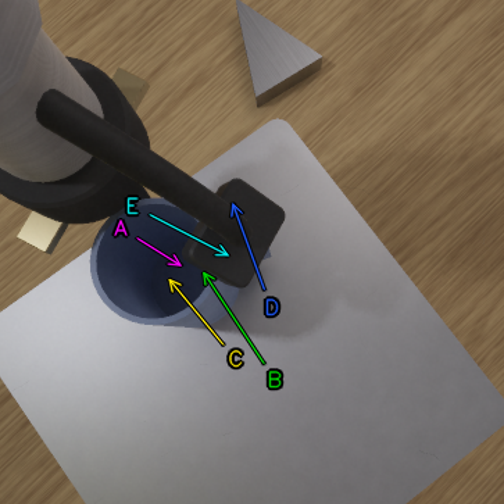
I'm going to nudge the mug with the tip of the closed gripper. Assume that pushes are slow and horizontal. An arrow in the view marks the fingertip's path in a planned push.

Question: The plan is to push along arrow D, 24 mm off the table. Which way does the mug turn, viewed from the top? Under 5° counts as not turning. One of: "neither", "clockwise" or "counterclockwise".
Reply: counterclockwise
